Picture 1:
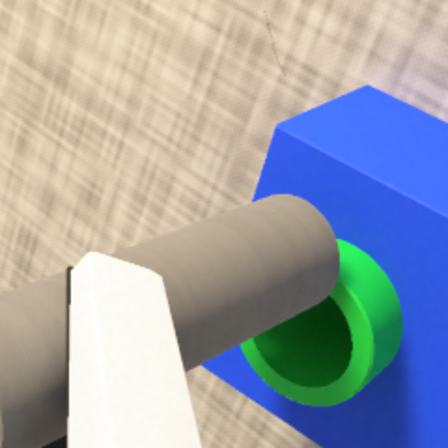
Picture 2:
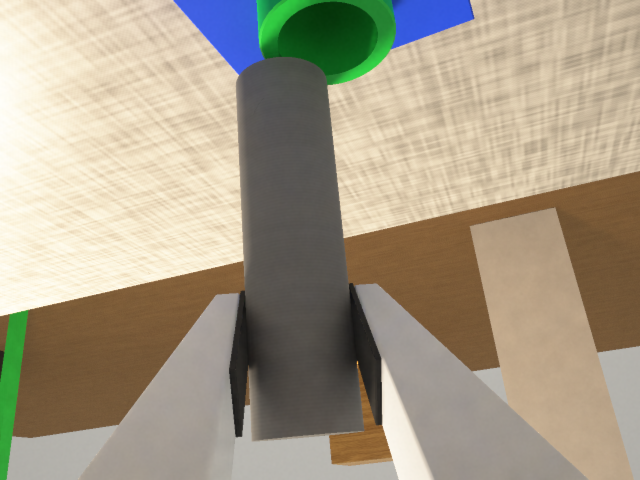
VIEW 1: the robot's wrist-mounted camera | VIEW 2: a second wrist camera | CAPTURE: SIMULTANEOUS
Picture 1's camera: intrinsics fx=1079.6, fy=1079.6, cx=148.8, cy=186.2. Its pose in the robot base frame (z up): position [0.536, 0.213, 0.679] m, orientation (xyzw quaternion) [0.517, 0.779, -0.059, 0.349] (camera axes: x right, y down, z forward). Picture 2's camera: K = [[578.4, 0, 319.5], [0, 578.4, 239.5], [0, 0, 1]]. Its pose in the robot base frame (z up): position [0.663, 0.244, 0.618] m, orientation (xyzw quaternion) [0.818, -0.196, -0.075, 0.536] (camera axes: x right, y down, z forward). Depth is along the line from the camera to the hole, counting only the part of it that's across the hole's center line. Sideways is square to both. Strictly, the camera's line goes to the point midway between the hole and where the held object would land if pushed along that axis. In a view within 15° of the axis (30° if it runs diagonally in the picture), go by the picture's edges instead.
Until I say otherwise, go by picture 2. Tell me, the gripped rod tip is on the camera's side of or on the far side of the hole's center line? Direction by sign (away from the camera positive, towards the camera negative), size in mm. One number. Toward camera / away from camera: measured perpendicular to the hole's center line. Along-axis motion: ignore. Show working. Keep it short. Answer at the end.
Picture 2: tip at [281, 85], hole at [327, 41]
Picture 1: tip at [289, 251], hole at [299, 332]
Let g be the gap along the axis, d the offset away from picture 2's camera, and s the offset to the right in picture 2
s ≈ -10.1 mm
In picture 2 it looks 7.4 mm out along the axis: 0.73 g + 0.68 d + 0.04 s = 7.4
In picture 1 it looks -11.3 mm across the axis (down is positive): -1.0 d + 0.09 s = -11.3
Solving: g = 1.0 mm, d = 10.4 mm
Answer: 10.4
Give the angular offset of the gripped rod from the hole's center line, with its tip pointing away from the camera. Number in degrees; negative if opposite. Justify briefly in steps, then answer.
If it were straight, the gripped rod would be seen about 50° from end-on
It's seen about 55° from end-on
Its rear end leans 55 - 50 = 5° away from the camera, so its tip points towards the camera
Answer: -5
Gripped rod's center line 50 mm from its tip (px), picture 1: [68, 348]
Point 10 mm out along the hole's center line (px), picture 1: [267, 356]
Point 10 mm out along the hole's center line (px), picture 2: [332, 82]
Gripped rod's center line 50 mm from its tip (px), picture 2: [299, 321]
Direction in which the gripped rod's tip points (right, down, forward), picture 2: [-0.09, -0.94, 0.33]
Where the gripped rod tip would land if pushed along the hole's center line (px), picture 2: [281, 82]
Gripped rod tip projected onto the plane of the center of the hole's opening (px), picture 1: [292, 249]
